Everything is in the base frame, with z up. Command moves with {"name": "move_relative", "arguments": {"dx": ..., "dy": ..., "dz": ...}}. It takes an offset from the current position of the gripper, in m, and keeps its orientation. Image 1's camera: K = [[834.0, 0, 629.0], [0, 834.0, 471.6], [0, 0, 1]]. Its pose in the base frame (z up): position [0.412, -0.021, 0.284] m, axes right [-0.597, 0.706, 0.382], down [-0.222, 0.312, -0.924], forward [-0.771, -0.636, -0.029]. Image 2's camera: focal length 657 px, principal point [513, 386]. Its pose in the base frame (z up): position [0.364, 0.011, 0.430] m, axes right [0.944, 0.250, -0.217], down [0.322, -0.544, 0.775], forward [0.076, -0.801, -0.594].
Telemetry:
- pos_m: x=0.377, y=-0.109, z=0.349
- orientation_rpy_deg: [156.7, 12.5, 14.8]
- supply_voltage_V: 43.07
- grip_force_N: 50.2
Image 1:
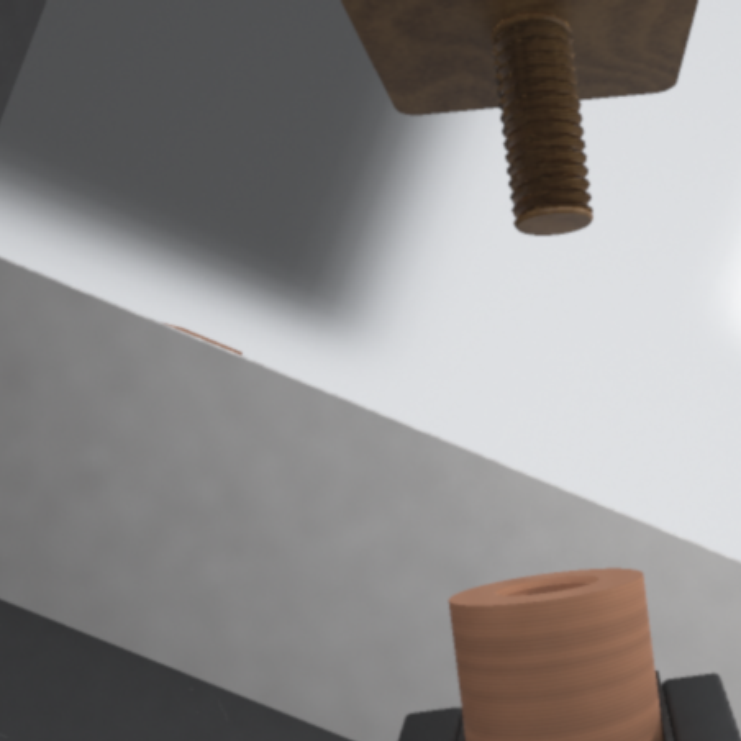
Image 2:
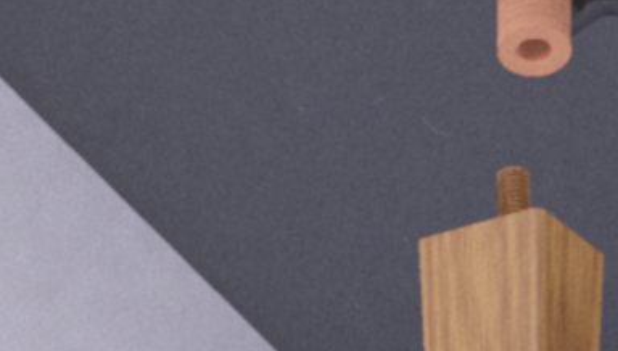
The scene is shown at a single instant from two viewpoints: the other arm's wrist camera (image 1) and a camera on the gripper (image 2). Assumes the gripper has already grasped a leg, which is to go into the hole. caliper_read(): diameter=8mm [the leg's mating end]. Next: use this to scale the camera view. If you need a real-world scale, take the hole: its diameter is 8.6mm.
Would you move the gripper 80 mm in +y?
{"name": "move_relative", "arguments": {"dx": 0.000, "dy": 0.080, "dz": 0.000}}
